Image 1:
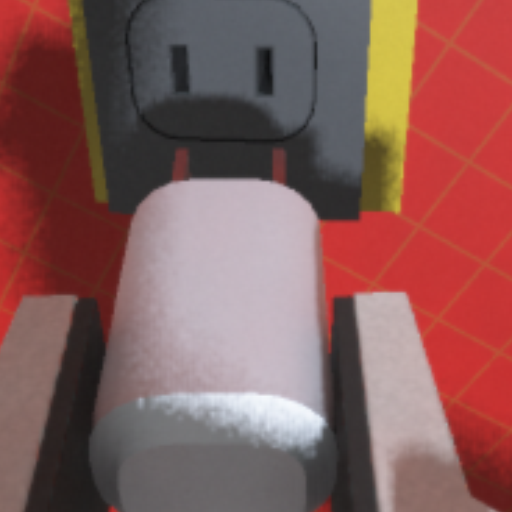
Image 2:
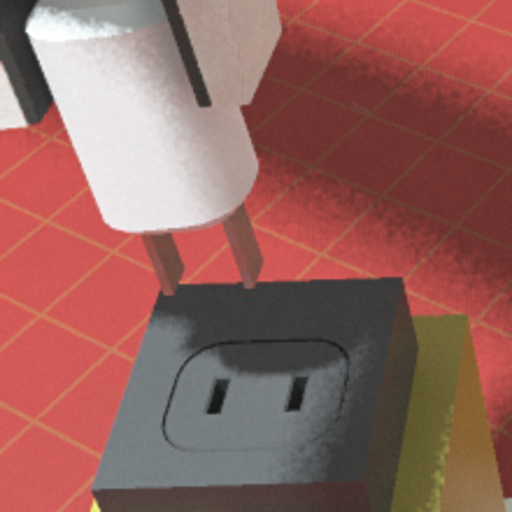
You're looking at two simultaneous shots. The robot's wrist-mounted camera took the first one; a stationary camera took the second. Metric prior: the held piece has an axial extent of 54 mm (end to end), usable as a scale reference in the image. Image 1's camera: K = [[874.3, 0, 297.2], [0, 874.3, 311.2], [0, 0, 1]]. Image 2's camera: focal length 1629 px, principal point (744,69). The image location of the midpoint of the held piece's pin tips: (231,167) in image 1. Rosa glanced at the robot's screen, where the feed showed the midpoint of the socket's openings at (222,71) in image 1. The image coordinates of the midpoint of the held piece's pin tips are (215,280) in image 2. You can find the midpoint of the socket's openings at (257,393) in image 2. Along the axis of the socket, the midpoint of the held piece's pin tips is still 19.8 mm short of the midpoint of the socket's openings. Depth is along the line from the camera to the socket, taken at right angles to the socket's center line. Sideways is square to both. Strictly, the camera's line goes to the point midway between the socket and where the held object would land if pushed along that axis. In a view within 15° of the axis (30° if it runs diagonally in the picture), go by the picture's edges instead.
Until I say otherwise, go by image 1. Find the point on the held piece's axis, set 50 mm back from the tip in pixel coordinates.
(215,461)
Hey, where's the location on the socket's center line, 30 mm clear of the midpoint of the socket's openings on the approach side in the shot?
(190,156)
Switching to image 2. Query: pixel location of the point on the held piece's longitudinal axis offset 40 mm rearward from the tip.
(135,65)
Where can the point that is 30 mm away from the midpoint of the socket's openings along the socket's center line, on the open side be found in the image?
(214,263)
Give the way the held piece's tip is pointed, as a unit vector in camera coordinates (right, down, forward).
[0.11, 0.84, 0.54]
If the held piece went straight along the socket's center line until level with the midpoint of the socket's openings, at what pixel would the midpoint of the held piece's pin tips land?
(243,364)
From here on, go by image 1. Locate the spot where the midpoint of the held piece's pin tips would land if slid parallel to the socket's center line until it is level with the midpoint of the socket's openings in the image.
(246,111)
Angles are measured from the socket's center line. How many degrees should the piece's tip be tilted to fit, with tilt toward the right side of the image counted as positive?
6.7°
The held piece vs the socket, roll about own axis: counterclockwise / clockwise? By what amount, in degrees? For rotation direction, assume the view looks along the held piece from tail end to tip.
clockwise, 0.3 degrees
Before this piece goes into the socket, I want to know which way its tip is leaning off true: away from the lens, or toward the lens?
Toward the lens
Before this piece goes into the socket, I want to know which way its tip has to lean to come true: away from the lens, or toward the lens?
Away from the lens
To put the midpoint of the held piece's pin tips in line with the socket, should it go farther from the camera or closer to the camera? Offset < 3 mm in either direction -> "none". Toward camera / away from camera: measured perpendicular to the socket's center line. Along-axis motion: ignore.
closer
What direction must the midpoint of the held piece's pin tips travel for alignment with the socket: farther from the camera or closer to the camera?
closer
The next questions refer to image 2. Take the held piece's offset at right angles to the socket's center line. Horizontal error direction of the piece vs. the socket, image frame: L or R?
L
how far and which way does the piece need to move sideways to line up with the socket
0.6 mm right
